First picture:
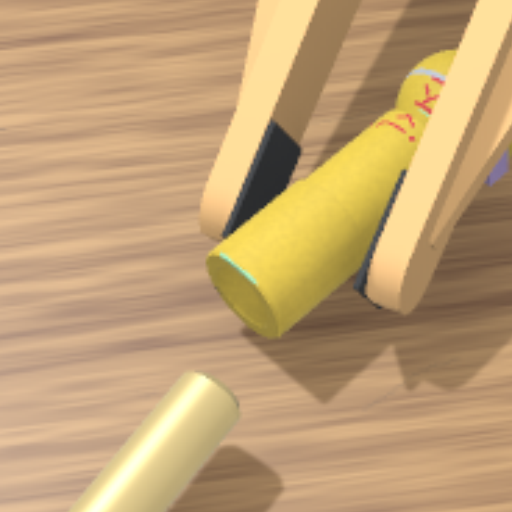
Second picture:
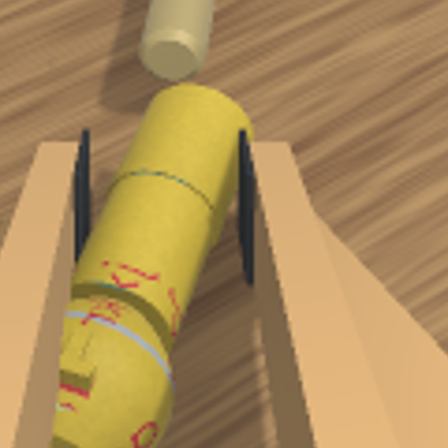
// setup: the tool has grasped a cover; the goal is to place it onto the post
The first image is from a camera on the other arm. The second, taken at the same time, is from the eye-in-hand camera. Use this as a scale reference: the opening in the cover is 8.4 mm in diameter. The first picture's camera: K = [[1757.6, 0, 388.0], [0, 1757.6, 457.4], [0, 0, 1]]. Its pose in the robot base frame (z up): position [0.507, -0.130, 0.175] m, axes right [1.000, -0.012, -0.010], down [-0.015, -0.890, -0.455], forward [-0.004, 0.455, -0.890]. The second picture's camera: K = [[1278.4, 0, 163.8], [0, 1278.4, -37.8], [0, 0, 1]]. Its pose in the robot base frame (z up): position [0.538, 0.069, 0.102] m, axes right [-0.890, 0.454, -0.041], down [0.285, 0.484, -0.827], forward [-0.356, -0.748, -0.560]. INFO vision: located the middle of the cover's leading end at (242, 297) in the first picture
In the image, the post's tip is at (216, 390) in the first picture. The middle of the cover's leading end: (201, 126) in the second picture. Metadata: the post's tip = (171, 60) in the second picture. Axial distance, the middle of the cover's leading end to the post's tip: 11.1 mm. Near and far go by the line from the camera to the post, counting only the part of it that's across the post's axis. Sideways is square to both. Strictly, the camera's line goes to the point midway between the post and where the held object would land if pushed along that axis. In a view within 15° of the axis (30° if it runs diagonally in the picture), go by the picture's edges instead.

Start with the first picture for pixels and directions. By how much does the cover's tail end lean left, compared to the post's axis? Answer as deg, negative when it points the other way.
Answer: -10

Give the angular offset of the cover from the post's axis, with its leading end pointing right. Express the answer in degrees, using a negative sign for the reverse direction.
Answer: -10

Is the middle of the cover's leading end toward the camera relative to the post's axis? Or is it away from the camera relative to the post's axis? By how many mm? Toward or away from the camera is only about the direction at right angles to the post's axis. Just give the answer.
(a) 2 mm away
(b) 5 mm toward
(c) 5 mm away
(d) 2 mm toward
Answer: a

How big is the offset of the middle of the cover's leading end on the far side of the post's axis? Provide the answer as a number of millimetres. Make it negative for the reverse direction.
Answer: +2

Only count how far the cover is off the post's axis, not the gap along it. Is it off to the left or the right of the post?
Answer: left

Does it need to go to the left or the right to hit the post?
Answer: right
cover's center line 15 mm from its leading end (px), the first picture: (337, 217)
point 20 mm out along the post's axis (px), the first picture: (322, 260)
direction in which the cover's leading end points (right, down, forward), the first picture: [-0.70, 0.63, -0.33]
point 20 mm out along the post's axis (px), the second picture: (146, 180)
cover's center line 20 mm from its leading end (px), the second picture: (142, 260)
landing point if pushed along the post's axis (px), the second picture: (211, 62)
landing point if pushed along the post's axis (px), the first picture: (181, 369)
